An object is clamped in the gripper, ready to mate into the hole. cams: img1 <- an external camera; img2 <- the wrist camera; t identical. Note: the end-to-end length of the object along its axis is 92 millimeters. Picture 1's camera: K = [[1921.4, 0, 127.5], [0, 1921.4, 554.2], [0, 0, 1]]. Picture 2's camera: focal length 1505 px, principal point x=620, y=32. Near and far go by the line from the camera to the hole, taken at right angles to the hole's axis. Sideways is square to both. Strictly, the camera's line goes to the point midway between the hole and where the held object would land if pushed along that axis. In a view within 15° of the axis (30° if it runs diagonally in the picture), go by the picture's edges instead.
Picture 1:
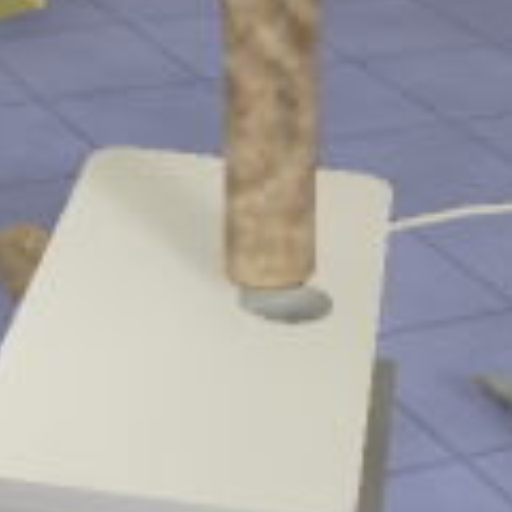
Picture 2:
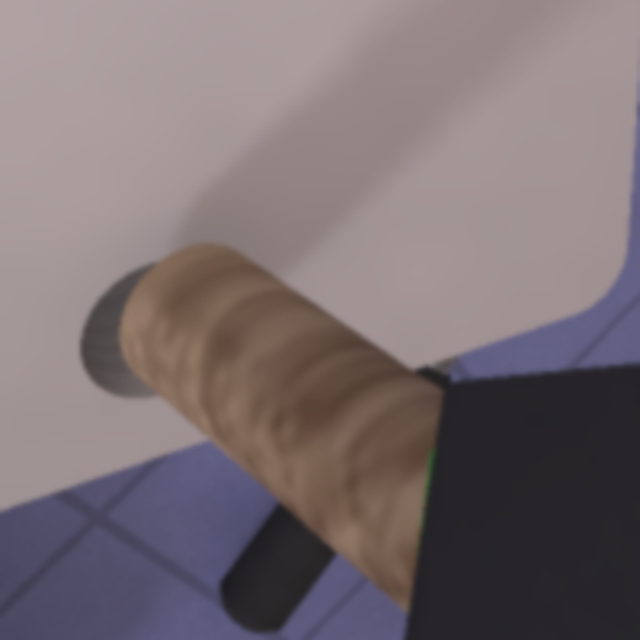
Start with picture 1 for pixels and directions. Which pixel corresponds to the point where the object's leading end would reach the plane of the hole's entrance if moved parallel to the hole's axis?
x=268, y=294

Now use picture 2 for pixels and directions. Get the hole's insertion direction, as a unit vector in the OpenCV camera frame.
[-0.57, -0.36, 0.74]

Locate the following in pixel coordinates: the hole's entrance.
x=160, y=329

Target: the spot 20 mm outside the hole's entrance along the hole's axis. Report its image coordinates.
x=241, y=447

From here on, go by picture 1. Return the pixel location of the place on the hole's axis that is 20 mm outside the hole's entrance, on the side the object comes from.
x=298, y=181

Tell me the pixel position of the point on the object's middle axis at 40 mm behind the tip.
x=271, y=20

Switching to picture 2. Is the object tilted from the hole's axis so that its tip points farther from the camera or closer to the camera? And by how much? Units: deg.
Farther, 2°

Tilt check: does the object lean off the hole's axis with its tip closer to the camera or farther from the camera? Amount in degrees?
Farther, 2°

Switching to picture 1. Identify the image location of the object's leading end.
x=269, y=280

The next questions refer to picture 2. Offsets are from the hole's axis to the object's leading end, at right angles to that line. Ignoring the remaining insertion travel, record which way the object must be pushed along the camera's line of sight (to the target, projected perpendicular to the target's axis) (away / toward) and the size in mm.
Away, 1.9 mm

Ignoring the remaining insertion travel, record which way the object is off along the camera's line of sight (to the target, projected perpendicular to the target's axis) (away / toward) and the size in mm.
Toward, 1.9 mm

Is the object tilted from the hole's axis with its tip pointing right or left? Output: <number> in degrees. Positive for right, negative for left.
-9

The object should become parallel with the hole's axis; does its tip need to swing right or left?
Right

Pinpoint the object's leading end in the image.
x=185, y=310

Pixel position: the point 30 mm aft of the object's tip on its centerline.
x=362, y=447

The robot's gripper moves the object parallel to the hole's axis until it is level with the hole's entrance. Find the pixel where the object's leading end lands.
x=176, y=298

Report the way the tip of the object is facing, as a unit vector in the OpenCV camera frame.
[-0.67, -0.24, 0.70]

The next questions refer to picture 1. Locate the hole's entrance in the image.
x=285, y=301
